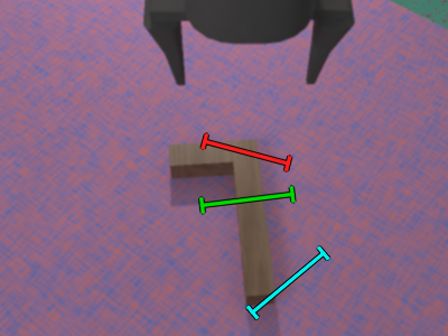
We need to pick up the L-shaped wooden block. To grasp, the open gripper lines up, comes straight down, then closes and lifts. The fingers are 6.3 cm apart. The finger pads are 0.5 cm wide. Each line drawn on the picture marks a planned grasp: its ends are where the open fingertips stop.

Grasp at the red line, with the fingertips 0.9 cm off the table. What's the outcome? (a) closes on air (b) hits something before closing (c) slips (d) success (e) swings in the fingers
c
